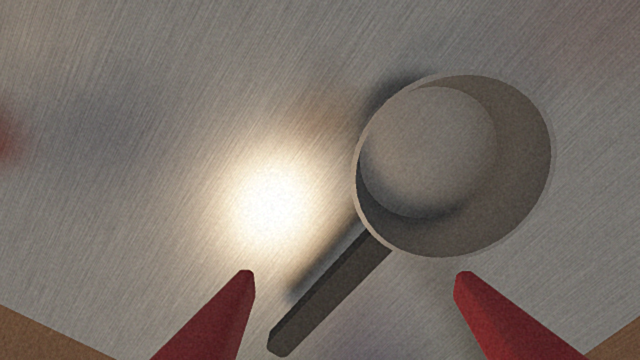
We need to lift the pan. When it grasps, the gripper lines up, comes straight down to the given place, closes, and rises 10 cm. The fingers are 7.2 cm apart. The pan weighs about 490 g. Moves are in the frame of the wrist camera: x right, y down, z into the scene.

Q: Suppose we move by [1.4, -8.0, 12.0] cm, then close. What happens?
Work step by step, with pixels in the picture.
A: Open fingertips: [307, 126] and [400, 125]
Their height above the table: 1.0 cm
Way in: clear.
The fingers overlap it by 4.2 cm from their tips.
Width at the pads: 1.4 cm
Once gripped, the pads press on it about 30° from head-on.
Weight: about 490 g
Center of mass: [423, 173], 6.0 cm horizontally from the middle of where it's gripped
That's more twist than the pads can resist.
Answer: It swings in the fingers, since they grip too far from its center of mass.
